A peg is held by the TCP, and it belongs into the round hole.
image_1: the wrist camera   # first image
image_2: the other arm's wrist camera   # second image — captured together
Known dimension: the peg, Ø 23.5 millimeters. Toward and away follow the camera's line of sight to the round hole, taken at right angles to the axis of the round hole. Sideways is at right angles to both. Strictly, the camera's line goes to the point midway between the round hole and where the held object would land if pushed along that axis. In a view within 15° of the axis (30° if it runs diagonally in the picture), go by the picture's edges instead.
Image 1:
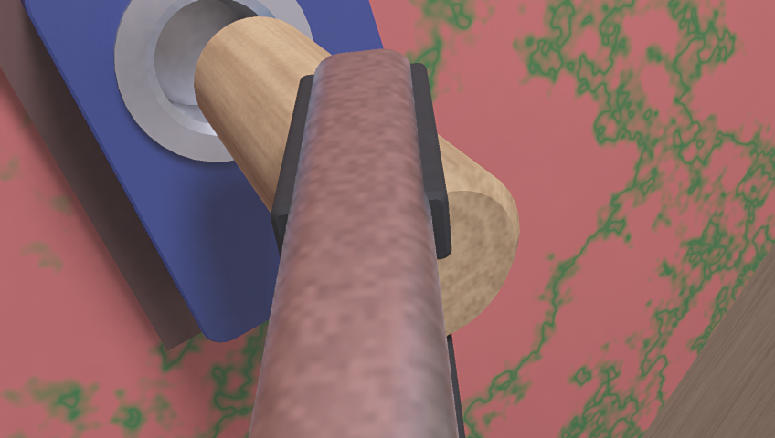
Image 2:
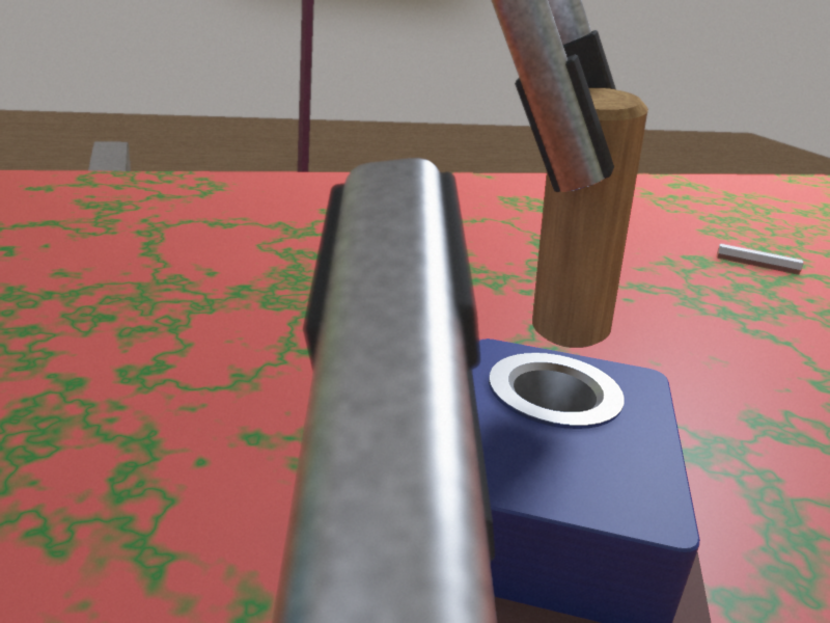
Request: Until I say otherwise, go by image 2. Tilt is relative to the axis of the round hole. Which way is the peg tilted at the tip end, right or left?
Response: Right
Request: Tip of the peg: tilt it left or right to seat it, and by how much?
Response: Left by 3.7°
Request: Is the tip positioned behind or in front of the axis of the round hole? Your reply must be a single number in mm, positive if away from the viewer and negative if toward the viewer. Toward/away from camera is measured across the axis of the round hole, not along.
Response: -0.1
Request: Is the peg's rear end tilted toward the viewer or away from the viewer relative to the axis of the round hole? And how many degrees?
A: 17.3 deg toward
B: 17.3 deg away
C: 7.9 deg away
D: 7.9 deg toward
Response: D
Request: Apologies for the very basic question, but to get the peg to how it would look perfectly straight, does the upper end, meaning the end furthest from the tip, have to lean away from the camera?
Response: Yes
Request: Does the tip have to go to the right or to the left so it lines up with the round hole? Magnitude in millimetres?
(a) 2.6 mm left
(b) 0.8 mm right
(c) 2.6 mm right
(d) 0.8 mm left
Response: d
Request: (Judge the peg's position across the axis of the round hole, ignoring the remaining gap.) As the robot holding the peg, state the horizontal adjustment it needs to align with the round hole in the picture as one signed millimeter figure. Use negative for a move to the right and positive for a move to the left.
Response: +0.8 mm
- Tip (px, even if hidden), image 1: (255, 78)
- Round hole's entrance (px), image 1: (221, 64)
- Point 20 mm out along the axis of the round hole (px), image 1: (250, 79)
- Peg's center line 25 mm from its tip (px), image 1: (301, 126)
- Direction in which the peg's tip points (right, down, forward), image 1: [-0.44, -0.46, 0.78]
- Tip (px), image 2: (570, 329)
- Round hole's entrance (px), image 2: (555, 385)
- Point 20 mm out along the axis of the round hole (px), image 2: (567, 329)
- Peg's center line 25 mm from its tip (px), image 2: (580, 256)
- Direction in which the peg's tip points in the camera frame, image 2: [0.01, 0.85, 0.53]
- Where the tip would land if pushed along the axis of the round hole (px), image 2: (558, 386)
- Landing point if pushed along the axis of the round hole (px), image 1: (225, 63)
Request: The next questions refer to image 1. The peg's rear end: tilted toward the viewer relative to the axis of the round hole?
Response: No
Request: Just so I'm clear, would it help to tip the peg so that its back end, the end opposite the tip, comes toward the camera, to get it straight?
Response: Yes
